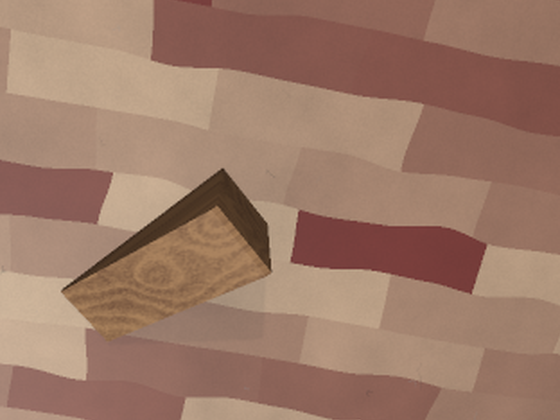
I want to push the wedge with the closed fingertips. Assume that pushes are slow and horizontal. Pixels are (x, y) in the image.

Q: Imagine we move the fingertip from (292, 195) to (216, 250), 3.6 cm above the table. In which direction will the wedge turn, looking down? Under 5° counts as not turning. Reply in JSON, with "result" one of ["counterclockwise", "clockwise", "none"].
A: {"result": "none"}
